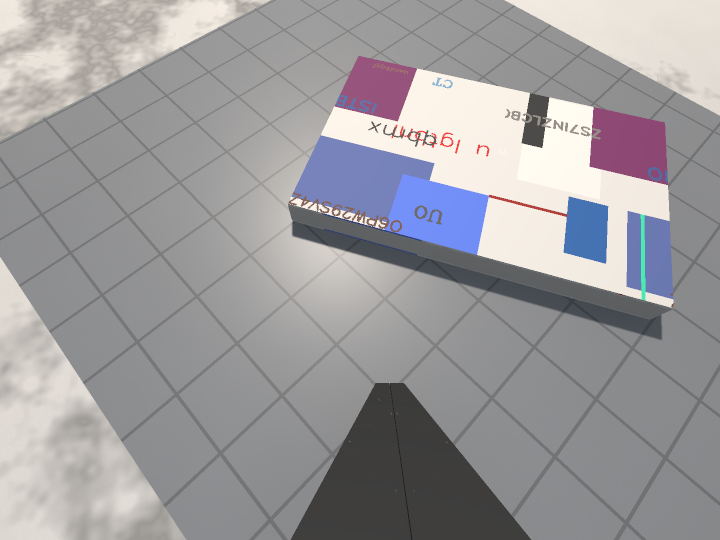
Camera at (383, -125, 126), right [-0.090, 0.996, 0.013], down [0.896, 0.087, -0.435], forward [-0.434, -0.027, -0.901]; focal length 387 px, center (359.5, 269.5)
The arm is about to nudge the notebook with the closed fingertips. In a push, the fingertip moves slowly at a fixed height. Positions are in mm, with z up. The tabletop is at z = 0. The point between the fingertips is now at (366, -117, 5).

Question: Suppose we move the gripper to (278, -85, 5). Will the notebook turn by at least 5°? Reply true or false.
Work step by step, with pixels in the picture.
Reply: The push goes from (388, 398) to (481, 173).
In the picture, it goes mostly up.
The center of mass is at (484, 170).
The push's line passes through the center of mass.
Pushing up, through the center of mass, slides it with almost no turn.
Answer: false
